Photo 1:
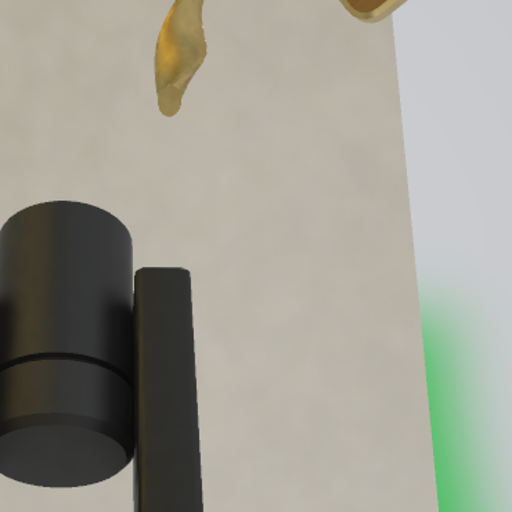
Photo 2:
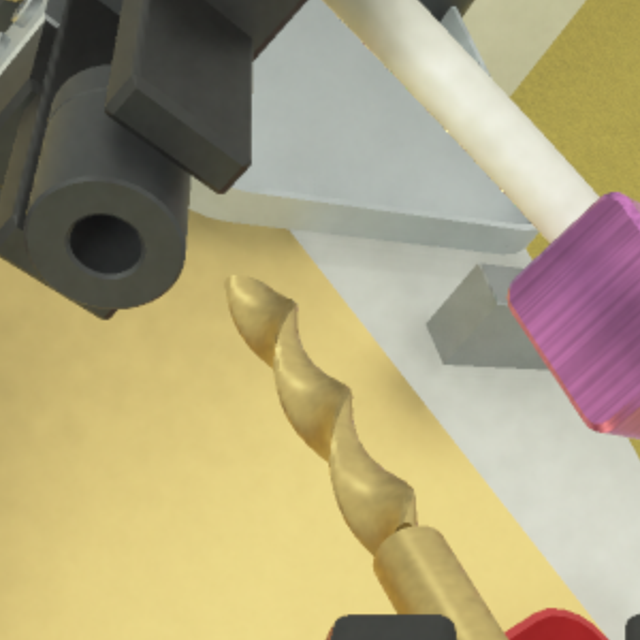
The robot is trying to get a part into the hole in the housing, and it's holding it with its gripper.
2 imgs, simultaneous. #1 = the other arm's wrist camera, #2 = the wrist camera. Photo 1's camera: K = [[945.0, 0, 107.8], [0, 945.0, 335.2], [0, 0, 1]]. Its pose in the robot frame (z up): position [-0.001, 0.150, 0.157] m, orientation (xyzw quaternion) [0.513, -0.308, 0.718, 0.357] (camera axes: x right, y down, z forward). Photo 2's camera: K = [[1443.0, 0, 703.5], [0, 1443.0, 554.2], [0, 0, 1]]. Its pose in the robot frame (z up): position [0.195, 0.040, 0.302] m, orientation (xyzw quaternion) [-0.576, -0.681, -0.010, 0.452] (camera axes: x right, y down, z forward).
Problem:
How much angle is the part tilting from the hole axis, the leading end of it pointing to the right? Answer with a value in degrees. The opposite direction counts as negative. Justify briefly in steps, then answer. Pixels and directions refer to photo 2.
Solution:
Leading end at (252, 292)
50 mm back along its center line: (433, 595)
If it were straight, that would be at (250, 634)
The difference has a component of 178.5 px to the right
At about 12.89 px/mm, that's 178.5 / 12.89 = 13.8 mm
Its rear end leans asin(13.8 / 50) = 16° that way, so its leading end points to the left
Answer: -16
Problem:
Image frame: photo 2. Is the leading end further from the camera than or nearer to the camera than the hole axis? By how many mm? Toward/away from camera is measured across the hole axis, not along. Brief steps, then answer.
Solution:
Photo 2: leading end at (252, 292), hole at (105, 246)
Photo 1: leading end at (169, 101), hole at (65, 243)
Let g be the gap along the axis, d the offset away from photo 2's camera, and s the offset to the right in photo 2
s ≈ 14.8 mm
In photo 2 it looks 1.5 mm out along the axis: 0.51 g + 0.86 d - 0.07 s = 1.5
In photo 1 it looks 17.8 mm out along the axis: 0.77 g + 0.3 d + 0.56 s = 17.8
Solving: g = 14.6 mm, d = -5.7 mm
Answer: Nearer, 5.7 mm
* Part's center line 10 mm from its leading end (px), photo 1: (184, 36)
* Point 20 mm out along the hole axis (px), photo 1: (69, 127)
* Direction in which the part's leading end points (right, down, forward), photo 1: [-0.21, 0.91, -0.37]
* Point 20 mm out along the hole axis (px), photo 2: (90, 350)
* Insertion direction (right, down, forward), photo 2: [-0.22, -0.66, 0.72]
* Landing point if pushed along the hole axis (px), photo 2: (253, 221)
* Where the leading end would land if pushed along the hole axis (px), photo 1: (173, 190)
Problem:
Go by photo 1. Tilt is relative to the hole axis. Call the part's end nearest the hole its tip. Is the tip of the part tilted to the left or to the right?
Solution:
The tip is tilted to the left.
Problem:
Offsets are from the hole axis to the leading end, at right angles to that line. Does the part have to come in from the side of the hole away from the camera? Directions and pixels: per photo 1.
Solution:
No
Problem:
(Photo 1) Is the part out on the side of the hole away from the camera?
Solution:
No
